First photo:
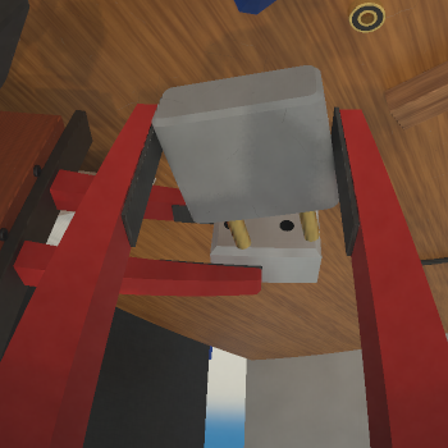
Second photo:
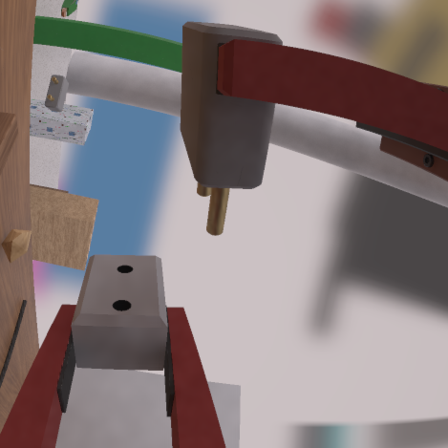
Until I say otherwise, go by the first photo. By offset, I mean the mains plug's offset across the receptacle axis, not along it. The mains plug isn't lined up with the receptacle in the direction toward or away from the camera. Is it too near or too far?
Too near

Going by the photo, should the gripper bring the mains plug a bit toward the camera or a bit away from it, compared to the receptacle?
A bit away from the camera, 23 mm.

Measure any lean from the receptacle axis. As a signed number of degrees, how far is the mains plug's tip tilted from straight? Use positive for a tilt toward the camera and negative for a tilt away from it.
+2°

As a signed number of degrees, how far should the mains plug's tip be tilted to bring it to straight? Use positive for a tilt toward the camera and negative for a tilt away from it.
-2°

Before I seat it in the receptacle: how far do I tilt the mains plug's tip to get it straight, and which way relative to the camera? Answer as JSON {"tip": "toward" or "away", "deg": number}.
{"tip": "away", "deg": 2}

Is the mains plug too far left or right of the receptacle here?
right

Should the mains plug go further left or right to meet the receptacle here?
left

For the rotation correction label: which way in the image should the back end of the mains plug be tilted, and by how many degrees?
Right, 13°
